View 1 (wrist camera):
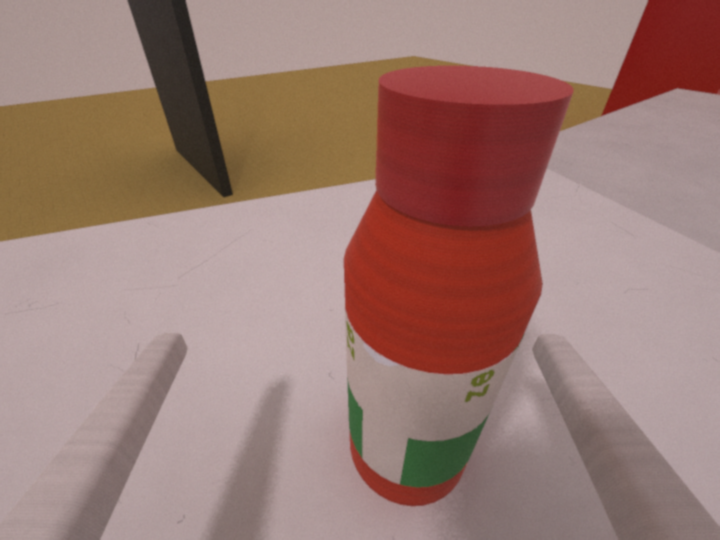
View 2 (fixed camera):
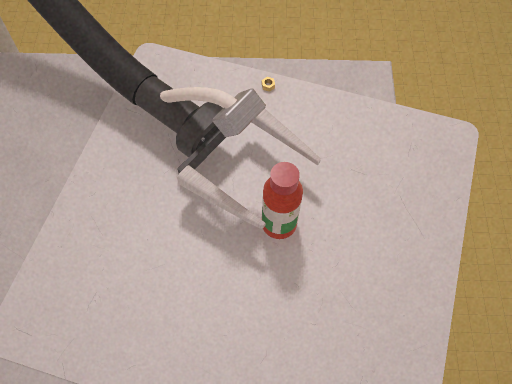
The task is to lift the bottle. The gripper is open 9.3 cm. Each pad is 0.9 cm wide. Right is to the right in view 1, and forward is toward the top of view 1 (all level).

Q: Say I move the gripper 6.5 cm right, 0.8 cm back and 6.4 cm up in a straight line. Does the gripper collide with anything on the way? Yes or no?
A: Yes
